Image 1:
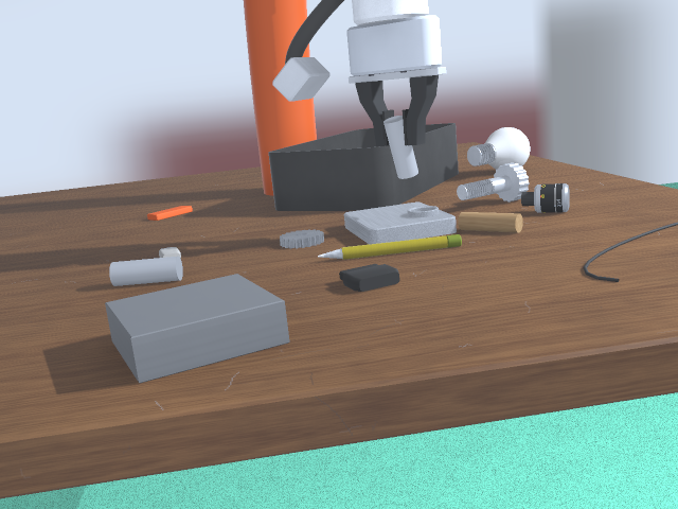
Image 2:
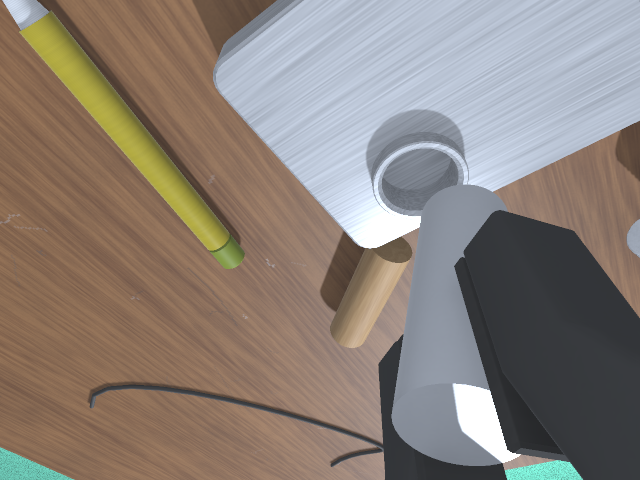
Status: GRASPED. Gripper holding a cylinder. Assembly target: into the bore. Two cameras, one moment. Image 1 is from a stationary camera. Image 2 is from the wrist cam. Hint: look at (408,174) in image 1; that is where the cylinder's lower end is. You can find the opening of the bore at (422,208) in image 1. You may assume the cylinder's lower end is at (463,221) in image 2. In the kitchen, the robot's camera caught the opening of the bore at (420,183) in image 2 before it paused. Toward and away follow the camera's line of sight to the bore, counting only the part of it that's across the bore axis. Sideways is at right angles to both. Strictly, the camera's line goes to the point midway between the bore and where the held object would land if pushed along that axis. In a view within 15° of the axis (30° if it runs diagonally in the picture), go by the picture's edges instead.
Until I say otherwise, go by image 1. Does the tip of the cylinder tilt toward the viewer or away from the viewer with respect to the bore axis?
Away
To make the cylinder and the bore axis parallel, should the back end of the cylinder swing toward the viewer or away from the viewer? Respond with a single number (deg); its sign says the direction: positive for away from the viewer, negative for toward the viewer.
12.0
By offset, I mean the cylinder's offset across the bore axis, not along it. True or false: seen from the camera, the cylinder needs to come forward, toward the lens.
True
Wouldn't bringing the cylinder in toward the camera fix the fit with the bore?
Yes
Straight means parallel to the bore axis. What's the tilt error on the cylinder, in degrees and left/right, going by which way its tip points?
9.3° right
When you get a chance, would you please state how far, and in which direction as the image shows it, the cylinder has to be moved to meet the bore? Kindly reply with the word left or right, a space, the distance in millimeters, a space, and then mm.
right 10.6 mm
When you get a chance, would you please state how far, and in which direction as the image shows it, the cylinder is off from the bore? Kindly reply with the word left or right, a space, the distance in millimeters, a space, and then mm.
left 10.6 mm
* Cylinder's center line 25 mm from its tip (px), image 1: (401,148)
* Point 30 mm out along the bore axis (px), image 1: (420,175)
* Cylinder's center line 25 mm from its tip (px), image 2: (462,296)
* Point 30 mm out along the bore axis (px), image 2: (439,257)
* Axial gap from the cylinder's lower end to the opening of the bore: 30.8 mm
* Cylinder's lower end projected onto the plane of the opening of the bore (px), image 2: (439,147)
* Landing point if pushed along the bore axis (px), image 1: (410,208)
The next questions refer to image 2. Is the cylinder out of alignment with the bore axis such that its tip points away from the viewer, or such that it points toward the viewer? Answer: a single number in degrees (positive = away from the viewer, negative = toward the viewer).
10.6
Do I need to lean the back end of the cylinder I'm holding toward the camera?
No.
